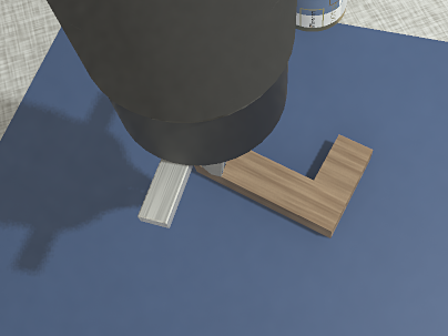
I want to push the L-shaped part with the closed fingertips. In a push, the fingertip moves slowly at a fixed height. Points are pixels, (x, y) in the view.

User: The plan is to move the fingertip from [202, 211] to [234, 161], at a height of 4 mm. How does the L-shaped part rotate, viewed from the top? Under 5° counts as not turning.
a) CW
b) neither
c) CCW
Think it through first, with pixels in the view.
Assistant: In the view, it goes mostly up.
The center of mass is at [290, 180].
The push's line passes left of the center of mass.
Pushing up, left of the center of mass, turns it clockwise.
Answer: a
